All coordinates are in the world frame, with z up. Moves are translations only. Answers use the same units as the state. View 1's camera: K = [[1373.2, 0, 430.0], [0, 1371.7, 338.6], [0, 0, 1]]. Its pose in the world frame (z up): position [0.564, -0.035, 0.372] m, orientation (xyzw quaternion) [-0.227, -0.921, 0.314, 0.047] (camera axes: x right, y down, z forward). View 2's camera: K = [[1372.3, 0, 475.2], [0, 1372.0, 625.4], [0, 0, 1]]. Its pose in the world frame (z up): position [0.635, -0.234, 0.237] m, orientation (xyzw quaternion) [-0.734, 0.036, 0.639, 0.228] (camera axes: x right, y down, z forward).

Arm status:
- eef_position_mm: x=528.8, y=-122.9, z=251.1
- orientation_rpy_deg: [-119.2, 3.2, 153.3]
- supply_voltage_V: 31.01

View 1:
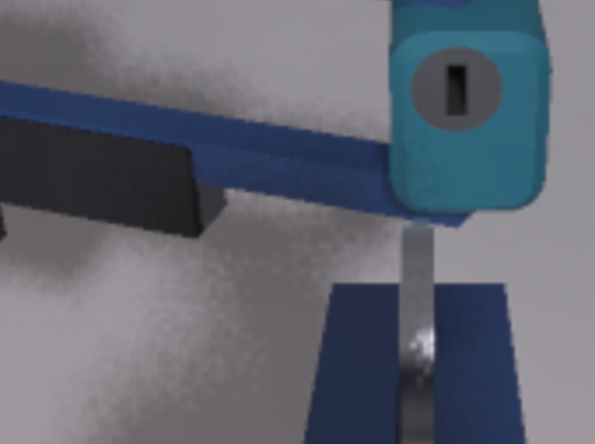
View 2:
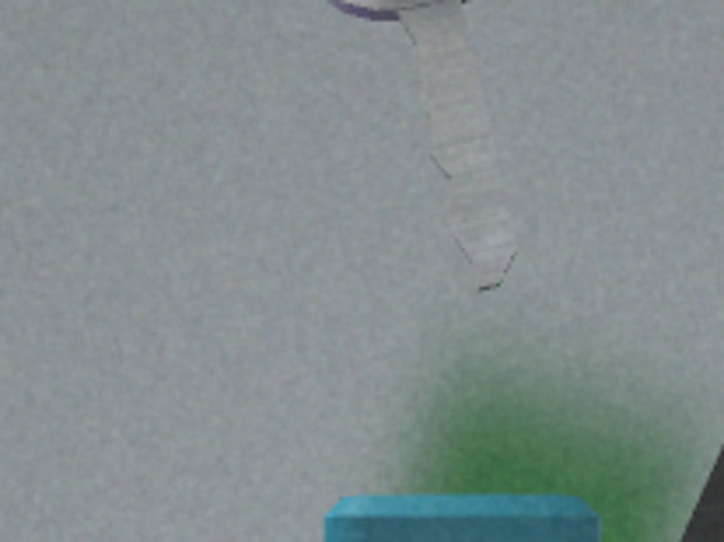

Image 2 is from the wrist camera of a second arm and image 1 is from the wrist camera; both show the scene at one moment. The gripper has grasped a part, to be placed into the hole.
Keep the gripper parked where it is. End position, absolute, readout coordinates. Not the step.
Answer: x=528.8, y=-122.9, z=251.1
